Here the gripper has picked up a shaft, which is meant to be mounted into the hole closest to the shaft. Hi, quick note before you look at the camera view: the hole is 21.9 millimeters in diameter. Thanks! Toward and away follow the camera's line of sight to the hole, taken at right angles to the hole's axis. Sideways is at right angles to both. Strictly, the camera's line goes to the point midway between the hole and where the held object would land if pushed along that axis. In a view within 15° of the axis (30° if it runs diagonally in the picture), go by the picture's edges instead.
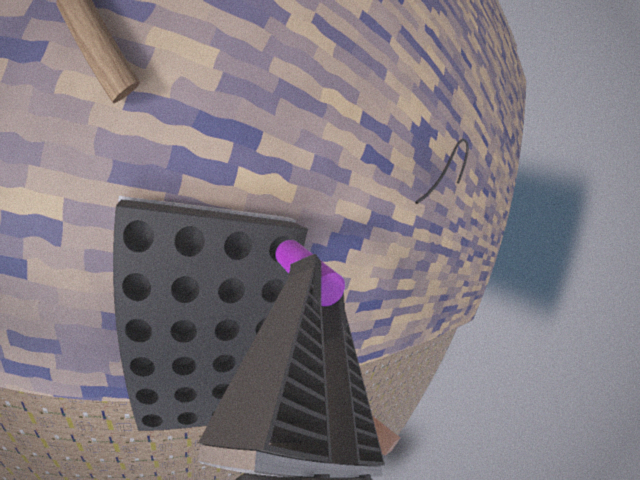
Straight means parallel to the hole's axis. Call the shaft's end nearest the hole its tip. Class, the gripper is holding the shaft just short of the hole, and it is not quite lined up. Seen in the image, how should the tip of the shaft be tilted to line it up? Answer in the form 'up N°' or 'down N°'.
down 4.0°
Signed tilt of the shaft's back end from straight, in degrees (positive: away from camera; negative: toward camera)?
-4.5°
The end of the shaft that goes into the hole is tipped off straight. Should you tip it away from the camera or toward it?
toward
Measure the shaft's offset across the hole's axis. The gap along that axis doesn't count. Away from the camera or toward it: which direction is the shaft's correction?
Away from the camera.
